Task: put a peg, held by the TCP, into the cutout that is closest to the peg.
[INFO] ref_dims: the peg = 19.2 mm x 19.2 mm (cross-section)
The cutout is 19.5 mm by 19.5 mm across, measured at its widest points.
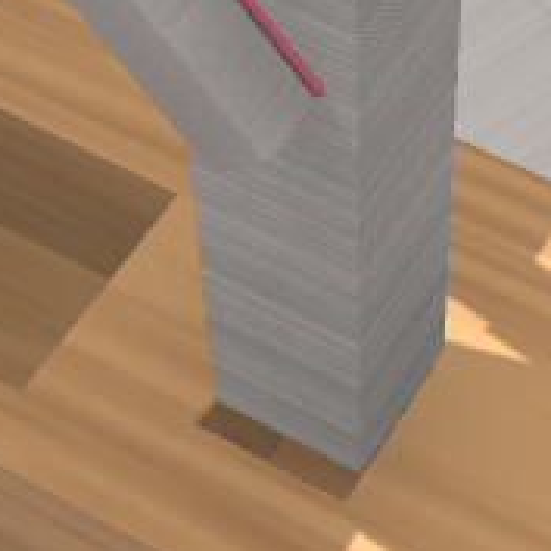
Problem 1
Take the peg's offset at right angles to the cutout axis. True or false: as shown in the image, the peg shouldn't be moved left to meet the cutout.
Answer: False

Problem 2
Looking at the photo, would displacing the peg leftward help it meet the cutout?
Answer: Yes

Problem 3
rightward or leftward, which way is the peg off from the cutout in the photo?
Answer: rightward
